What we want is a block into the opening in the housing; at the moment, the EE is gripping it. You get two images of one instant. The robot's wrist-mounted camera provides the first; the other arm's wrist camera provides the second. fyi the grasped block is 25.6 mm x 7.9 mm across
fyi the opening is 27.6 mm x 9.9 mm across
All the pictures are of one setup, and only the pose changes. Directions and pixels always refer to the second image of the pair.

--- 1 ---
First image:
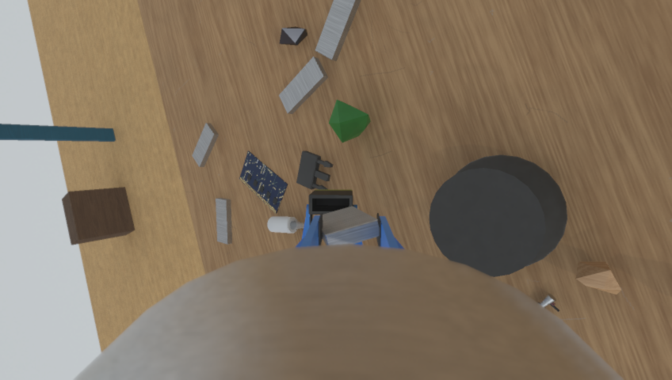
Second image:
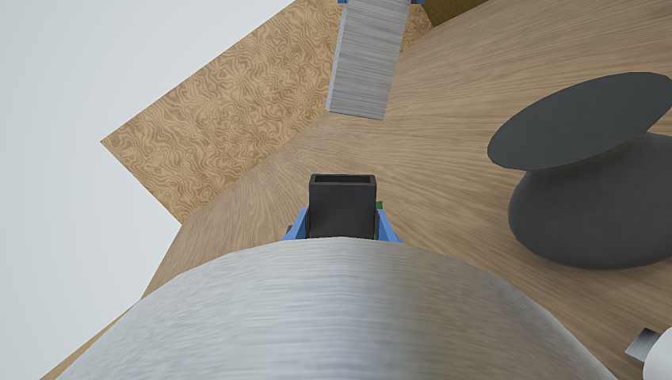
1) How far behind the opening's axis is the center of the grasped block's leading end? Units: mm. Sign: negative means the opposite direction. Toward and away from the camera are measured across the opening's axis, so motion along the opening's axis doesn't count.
-3.6

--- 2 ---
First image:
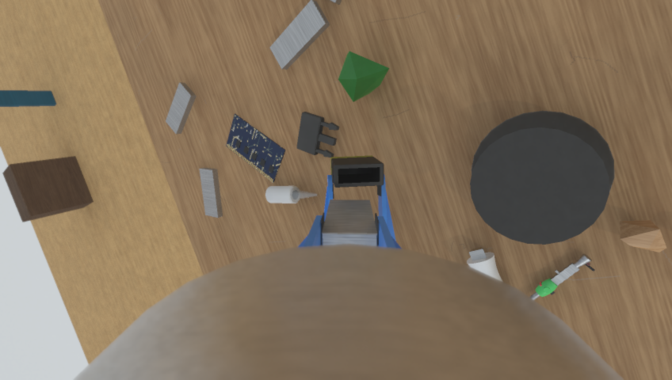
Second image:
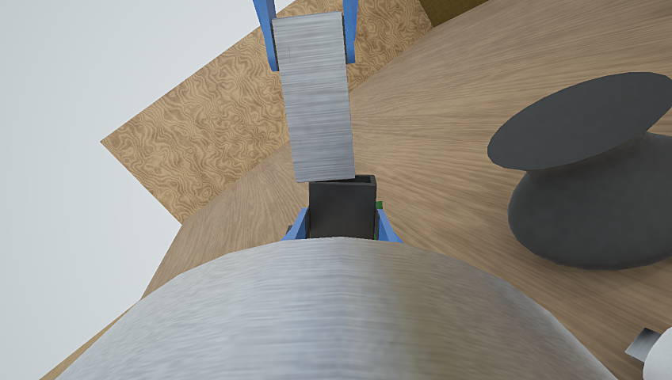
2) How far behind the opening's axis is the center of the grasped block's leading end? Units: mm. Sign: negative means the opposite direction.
-18.2

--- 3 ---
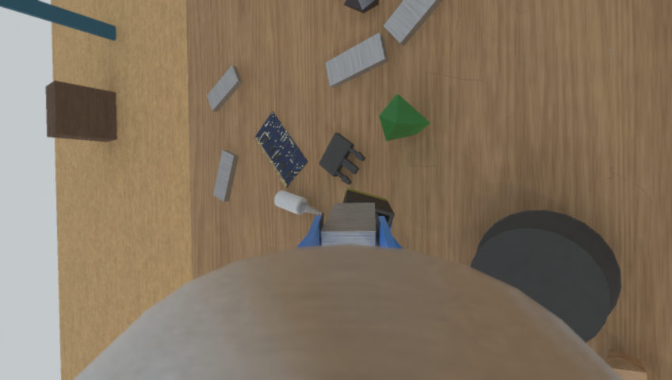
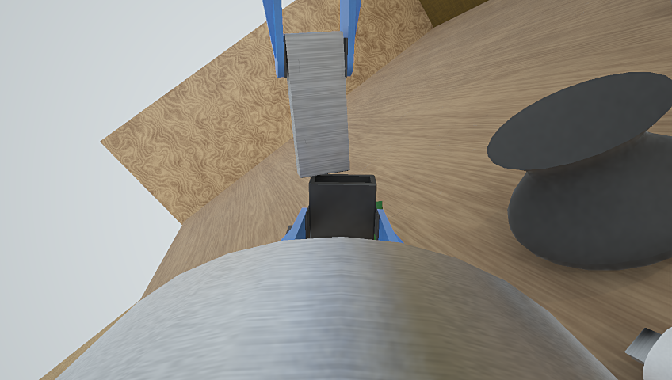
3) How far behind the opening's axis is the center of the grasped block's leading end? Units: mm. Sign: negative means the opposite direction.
3.9

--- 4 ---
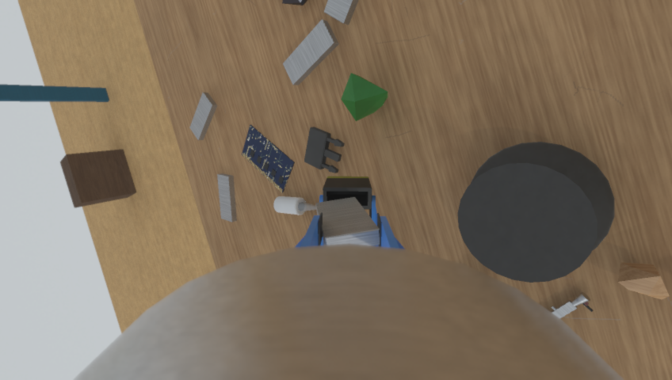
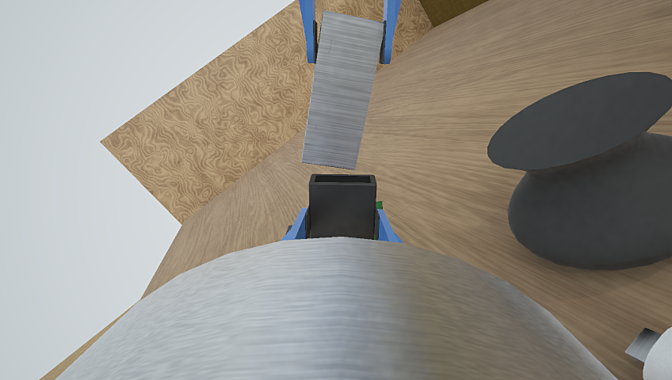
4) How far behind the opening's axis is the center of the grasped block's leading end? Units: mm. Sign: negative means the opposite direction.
-2.6

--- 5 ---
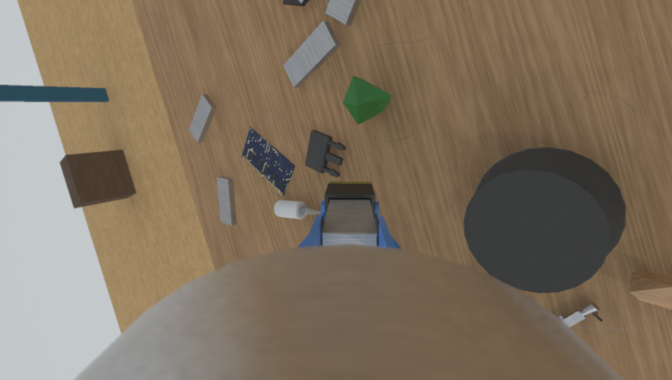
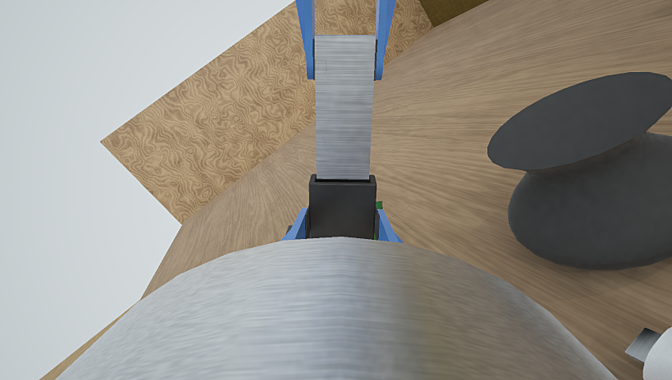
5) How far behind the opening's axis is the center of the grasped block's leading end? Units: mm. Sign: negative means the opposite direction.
0.0

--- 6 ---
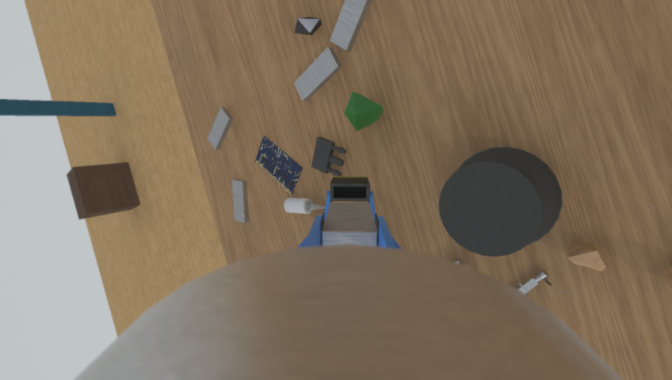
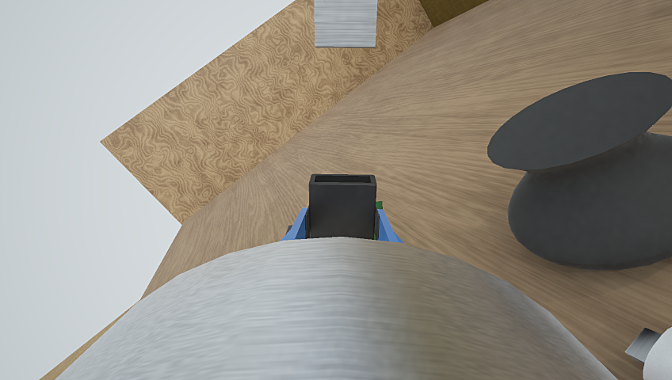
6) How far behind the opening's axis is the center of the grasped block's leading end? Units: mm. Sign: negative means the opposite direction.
0.3
